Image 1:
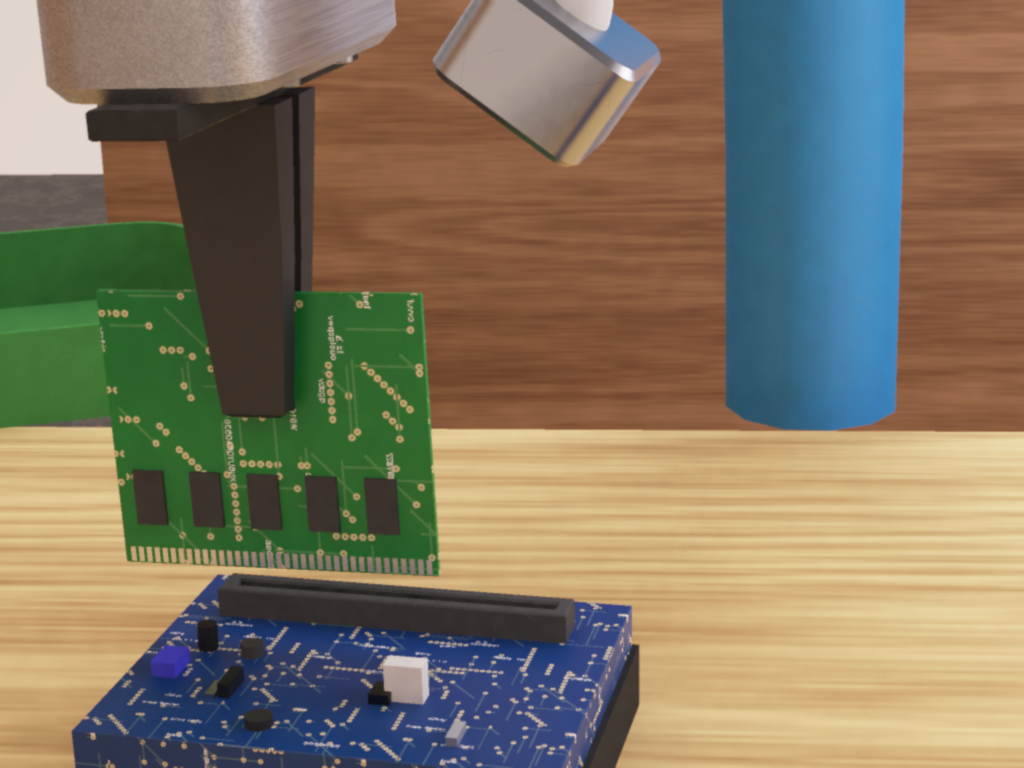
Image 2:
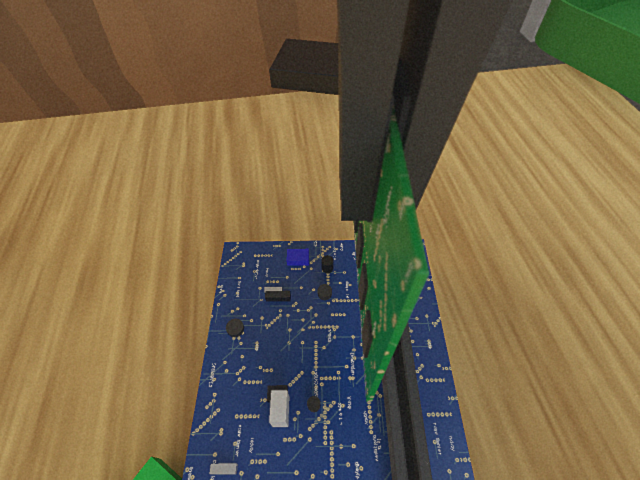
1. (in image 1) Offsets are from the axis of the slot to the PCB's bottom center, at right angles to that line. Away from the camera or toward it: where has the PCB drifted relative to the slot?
Toward it
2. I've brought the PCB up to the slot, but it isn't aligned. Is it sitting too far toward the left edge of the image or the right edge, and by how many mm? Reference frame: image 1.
The left edge, 25.7 mm
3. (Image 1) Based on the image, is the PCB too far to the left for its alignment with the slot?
Yes
